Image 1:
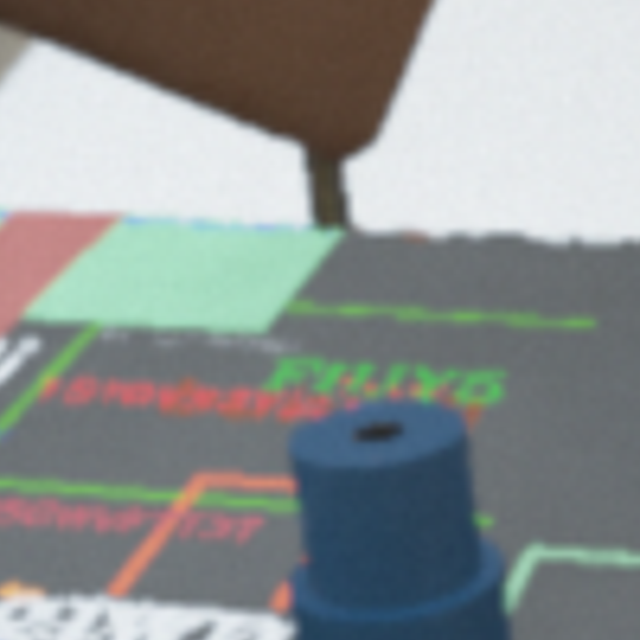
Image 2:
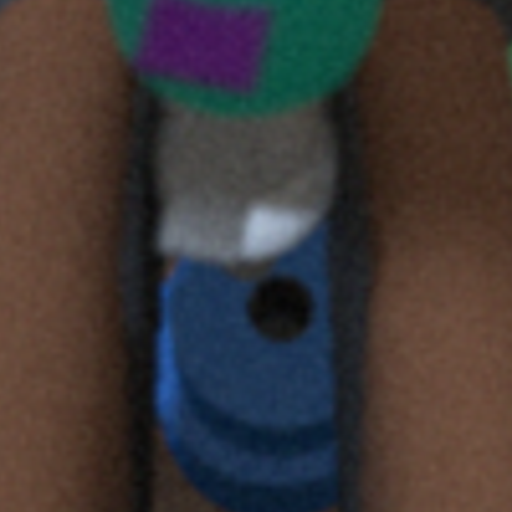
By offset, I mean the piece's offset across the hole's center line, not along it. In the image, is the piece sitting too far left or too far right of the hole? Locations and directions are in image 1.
Left
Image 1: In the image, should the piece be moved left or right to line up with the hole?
Right
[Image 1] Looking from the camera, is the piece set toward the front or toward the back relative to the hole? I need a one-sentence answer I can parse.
It is set toward the back.
